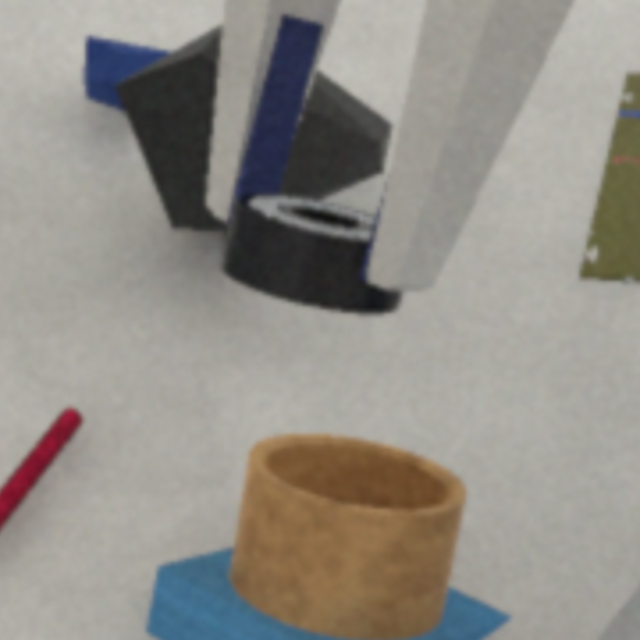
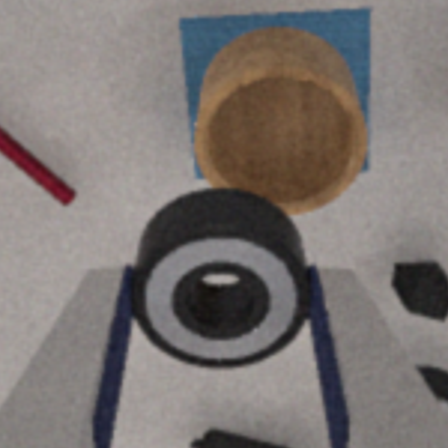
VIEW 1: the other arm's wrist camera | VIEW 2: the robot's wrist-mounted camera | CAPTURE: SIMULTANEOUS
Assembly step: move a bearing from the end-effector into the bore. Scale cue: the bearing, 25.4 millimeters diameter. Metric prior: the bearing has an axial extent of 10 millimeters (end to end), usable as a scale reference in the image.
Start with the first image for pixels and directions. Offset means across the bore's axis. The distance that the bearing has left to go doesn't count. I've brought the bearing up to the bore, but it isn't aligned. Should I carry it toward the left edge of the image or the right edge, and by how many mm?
The right edge, 10.9 mm
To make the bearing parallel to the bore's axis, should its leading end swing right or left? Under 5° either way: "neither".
neither
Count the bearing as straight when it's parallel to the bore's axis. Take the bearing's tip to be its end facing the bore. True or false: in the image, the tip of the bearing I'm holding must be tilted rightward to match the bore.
True
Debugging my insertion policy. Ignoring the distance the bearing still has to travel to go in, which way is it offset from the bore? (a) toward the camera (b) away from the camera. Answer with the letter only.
b
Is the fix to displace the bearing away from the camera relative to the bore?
No
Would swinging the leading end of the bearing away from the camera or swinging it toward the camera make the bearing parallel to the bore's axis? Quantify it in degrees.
0°
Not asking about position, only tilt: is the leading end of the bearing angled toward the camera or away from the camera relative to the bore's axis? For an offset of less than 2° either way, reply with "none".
none
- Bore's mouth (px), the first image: (357, 471)
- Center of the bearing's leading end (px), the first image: (310, 285)
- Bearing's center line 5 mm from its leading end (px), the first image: (317, 250)
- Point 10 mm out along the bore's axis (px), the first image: (369, 404)
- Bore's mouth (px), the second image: (280, 145)
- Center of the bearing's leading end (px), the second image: (220, 259)
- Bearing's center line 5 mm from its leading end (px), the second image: (220, 280)
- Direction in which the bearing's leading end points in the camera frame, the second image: [0.00, -0.42, 0.91]
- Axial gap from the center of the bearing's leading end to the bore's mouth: 24.9 mm
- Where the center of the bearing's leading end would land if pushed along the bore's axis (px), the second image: (227, 171)
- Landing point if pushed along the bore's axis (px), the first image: (281, 452)
